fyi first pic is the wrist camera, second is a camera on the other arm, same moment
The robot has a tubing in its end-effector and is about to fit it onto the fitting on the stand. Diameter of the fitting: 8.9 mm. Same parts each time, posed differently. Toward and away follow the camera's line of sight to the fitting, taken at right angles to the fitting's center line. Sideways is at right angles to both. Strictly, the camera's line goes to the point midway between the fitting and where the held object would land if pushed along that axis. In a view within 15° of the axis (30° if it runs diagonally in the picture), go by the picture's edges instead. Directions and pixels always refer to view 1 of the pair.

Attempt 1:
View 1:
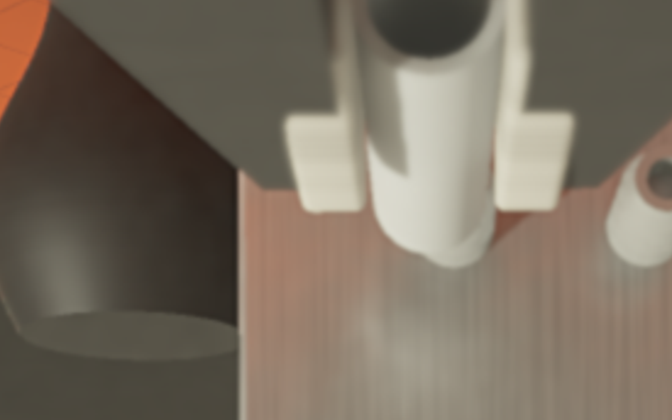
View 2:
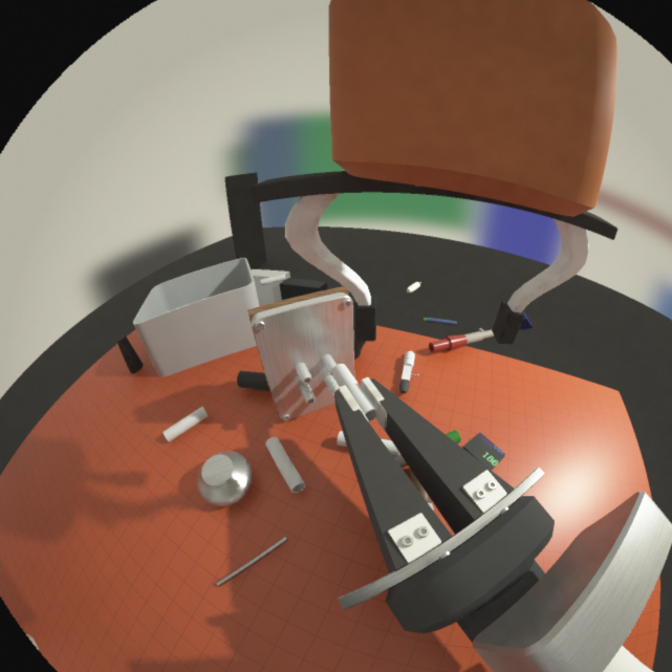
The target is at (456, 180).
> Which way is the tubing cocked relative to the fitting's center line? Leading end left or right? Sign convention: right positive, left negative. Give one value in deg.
0
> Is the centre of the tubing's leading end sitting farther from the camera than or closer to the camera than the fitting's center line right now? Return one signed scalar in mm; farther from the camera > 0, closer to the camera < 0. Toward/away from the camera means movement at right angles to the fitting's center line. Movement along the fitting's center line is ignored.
-2.3
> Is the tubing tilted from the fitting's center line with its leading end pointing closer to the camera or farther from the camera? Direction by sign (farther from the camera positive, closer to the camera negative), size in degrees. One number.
0
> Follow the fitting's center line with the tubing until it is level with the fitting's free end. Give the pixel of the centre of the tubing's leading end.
(430, 202)
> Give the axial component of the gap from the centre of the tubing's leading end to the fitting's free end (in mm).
1.4 mm

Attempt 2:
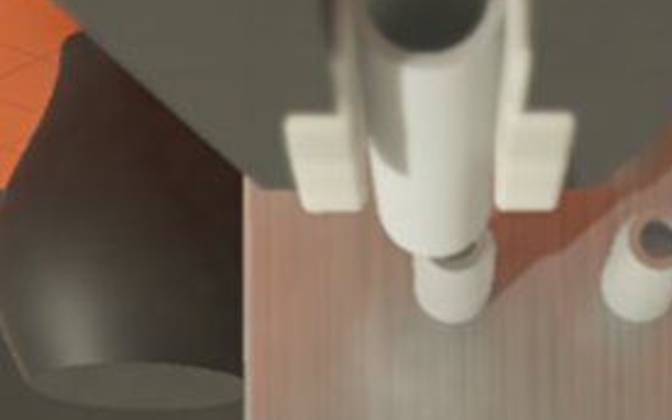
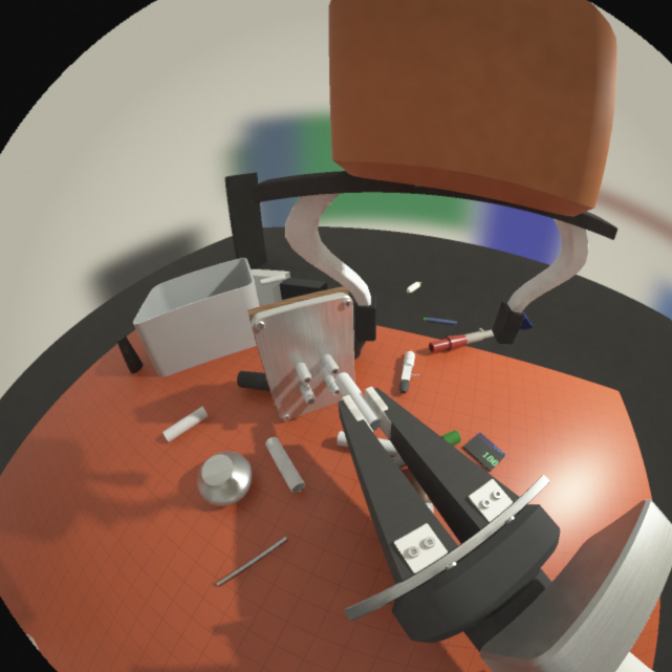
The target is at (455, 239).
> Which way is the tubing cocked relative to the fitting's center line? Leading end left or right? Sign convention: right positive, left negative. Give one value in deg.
1
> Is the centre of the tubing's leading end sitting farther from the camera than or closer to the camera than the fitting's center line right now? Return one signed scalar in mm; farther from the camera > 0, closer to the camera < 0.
1.7
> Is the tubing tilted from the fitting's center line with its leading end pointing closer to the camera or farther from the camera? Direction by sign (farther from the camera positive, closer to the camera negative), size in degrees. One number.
1
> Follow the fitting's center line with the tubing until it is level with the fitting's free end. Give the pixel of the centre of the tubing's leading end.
(434, 223)
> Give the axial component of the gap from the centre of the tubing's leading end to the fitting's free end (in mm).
7.2 mm

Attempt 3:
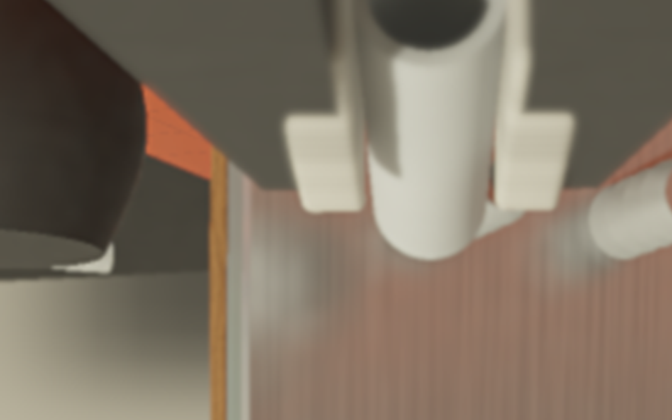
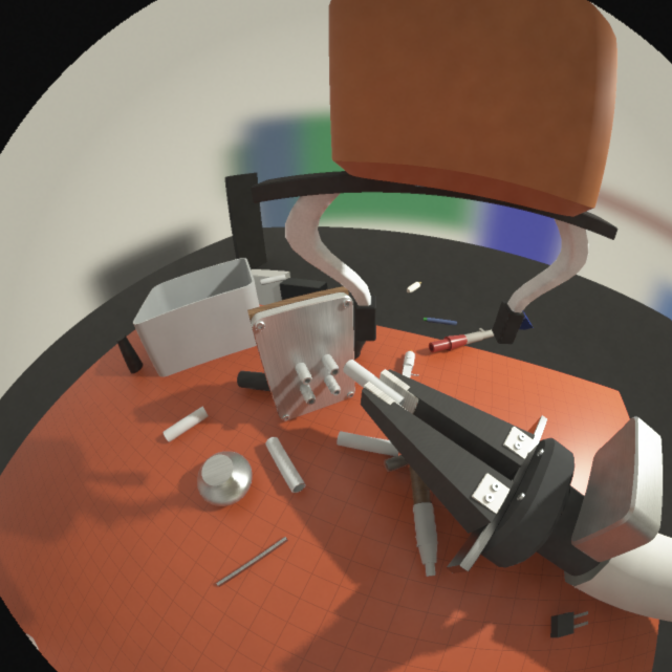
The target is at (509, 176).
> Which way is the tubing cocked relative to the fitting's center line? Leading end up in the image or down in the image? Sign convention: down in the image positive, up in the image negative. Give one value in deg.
16
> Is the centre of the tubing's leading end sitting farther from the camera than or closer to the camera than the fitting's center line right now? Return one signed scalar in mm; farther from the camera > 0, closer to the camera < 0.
-10.5
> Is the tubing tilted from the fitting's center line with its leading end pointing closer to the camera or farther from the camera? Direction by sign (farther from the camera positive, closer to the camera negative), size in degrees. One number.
14
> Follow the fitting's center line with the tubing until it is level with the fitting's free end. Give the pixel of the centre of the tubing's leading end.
(420, 209)
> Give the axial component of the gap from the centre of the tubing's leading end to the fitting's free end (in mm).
3.0 mm

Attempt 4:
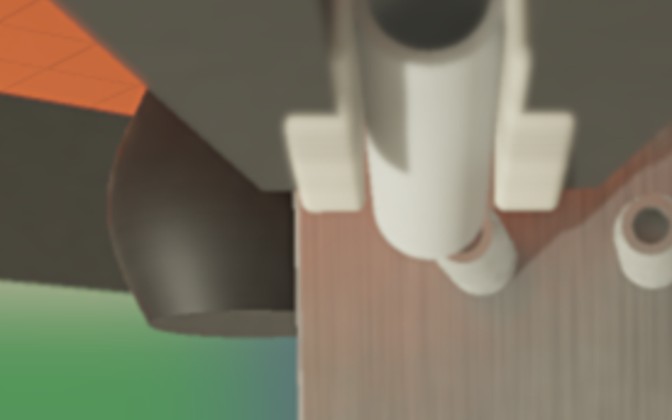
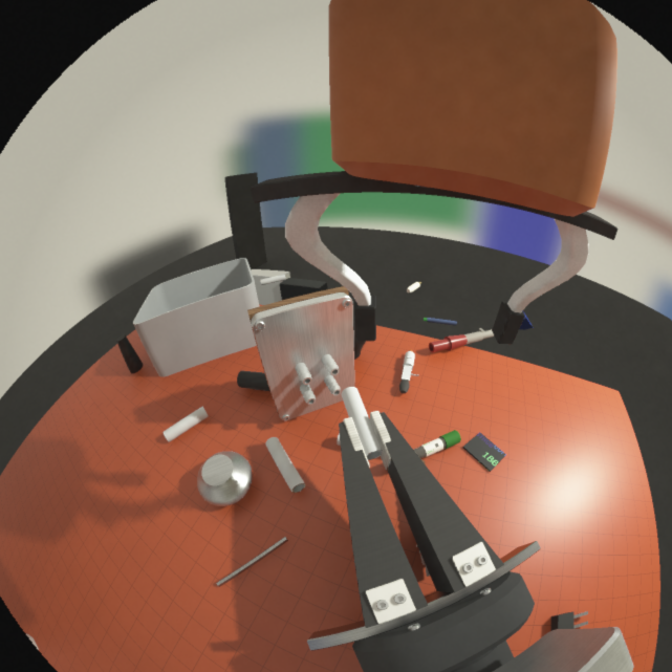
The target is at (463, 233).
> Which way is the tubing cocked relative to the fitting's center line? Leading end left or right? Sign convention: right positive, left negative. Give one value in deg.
-9
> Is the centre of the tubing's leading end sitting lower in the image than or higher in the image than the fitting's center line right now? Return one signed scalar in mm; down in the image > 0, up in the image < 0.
1.7
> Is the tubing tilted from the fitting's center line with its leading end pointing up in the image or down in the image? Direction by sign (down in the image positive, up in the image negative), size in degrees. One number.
6
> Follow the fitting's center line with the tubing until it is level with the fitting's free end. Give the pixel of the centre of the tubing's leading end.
(464, 248)
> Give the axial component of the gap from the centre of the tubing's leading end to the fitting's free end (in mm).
25.5 mm

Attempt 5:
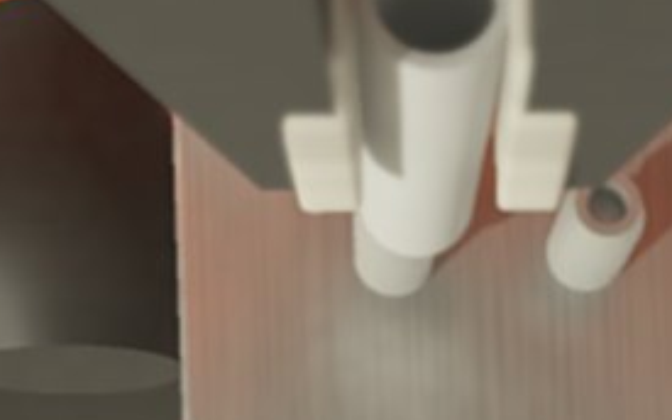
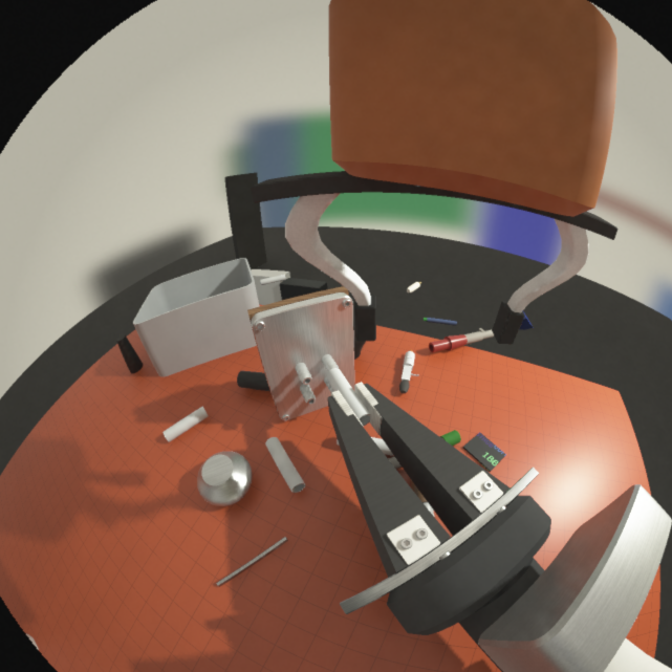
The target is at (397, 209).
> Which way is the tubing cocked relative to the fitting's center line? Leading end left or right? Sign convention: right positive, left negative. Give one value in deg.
0
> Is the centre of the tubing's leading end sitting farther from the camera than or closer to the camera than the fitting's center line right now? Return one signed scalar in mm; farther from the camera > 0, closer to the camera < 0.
0.5
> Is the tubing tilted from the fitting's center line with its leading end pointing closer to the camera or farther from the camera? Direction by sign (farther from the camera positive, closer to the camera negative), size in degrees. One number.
0
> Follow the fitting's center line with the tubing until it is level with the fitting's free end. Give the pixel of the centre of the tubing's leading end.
(415, 205)
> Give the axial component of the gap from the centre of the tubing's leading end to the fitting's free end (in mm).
1.3 mm
